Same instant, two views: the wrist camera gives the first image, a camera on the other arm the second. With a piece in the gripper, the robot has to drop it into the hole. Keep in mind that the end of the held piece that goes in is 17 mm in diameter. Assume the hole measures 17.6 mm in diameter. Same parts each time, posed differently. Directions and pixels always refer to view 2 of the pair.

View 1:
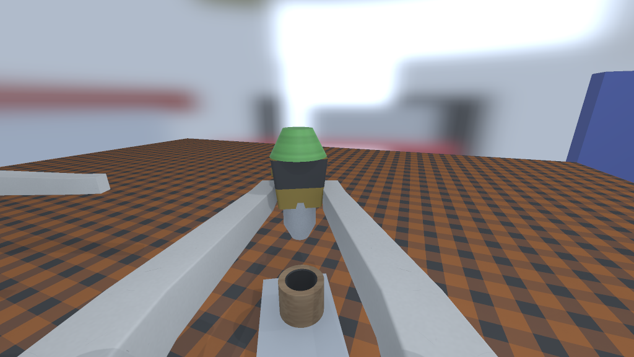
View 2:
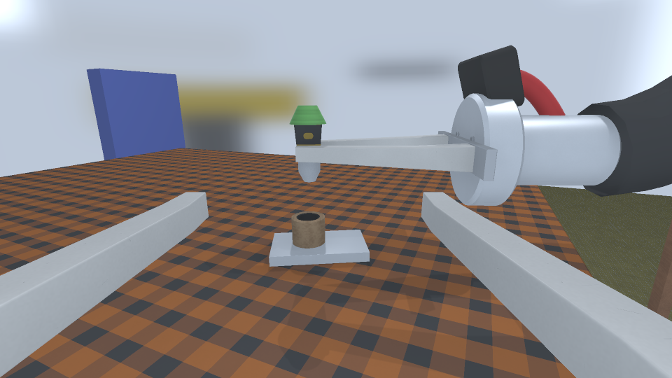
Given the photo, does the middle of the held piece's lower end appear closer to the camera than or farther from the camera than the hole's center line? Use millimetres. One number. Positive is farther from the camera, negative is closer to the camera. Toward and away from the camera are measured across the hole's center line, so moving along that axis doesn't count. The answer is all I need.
-0.2
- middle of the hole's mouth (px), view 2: (308, 216)
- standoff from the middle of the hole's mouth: 29.9 mm

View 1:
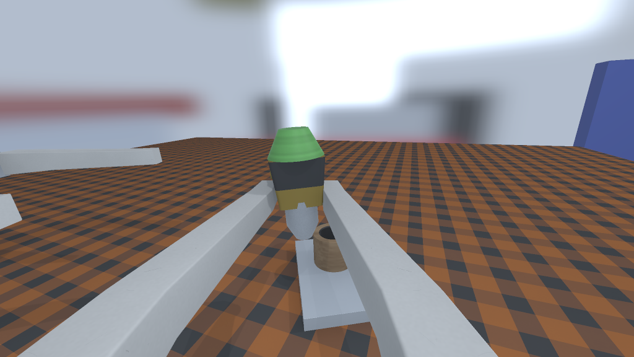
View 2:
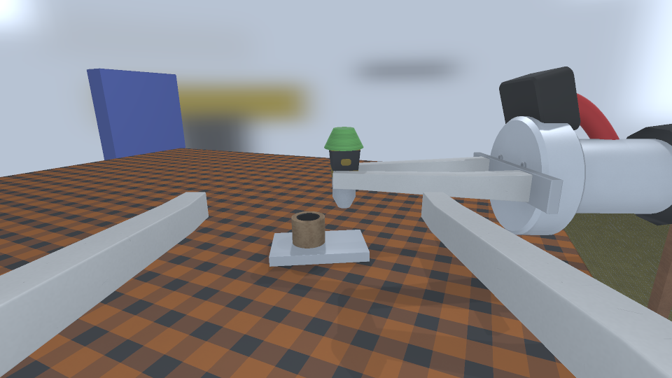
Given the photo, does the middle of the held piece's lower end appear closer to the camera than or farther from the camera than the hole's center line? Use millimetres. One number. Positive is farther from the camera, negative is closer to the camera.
-20.0
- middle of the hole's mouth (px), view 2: (308, 216)
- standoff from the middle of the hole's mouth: 15.0 mm

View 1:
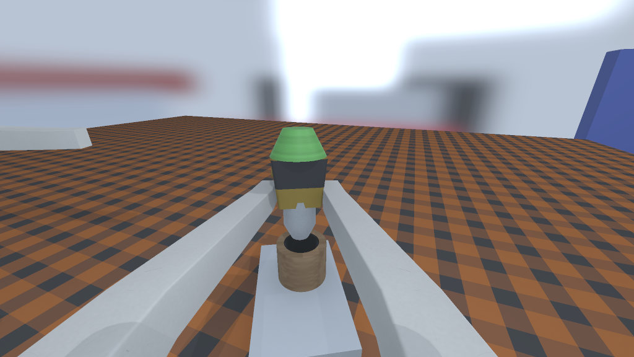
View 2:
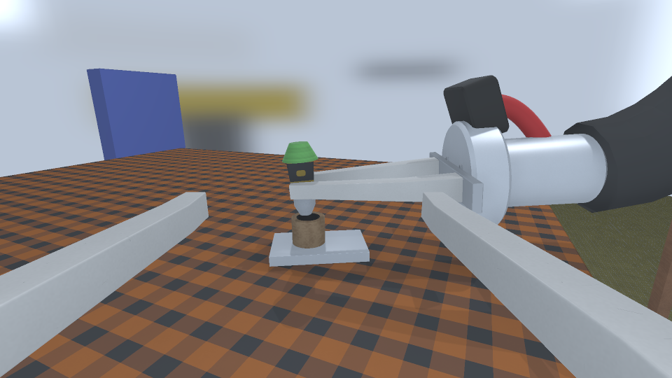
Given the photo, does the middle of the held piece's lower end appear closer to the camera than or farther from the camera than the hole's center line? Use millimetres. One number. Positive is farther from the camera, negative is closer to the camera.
-0.6
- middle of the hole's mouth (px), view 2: (308, 216)
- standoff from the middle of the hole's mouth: 2.8 mm

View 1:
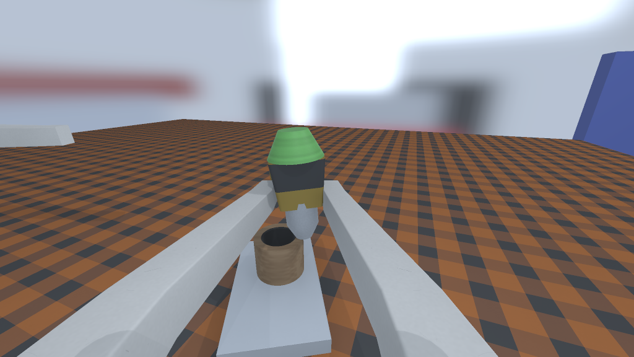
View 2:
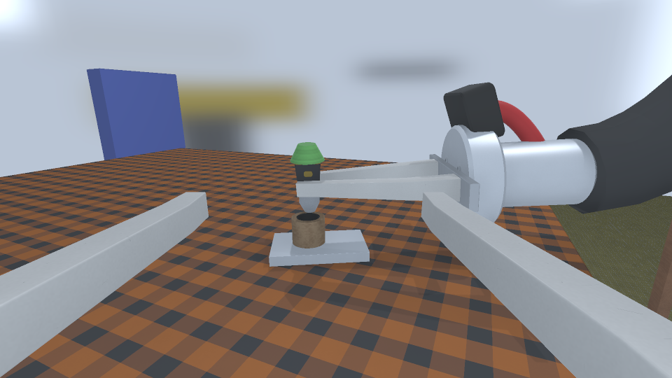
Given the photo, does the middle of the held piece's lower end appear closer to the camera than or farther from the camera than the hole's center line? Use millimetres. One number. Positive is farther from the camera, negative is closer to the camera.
13.7
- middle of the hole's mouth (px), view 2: (308, 216)
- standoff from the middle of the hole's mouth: 0.5 mm

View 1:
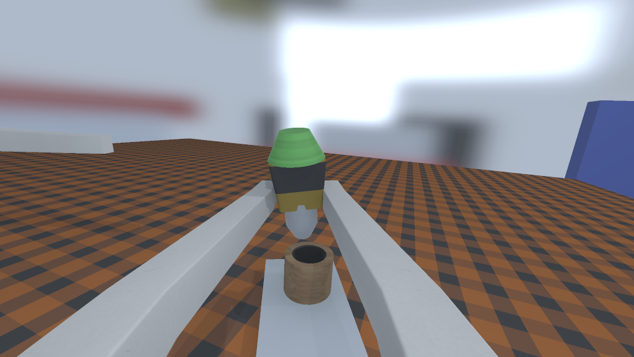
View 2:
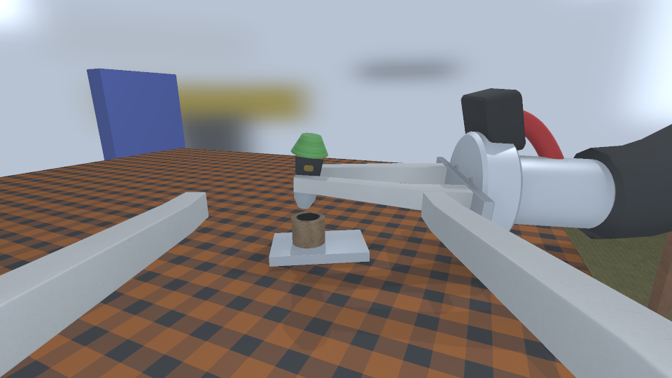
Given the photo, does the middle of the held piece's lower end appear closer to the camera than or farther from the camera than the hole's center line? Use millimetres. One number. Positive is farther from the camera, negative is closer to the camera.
-3.7
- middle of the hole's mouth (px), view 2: (308, 216)
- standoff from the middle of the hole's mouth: 10.1 mm

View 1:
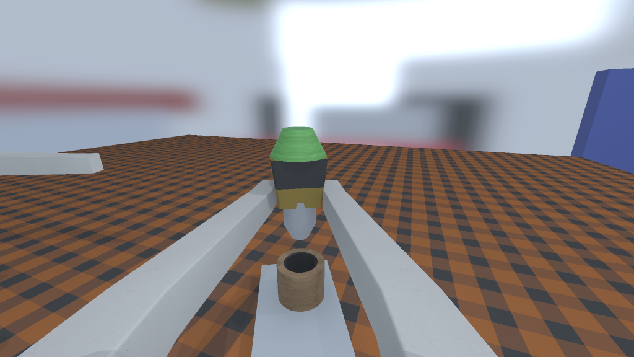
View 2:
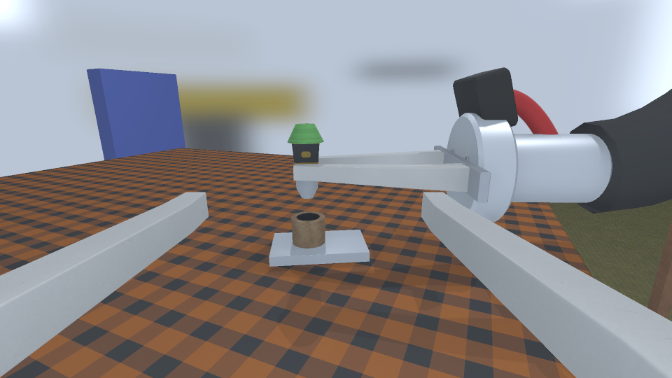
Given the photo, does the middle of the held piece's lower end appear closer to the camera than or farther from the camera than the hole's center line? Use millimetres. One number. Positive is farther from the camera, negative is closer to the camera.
0.0
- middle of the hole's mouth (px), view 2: (308, 216)
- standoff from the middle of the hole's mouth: 16.5 mm
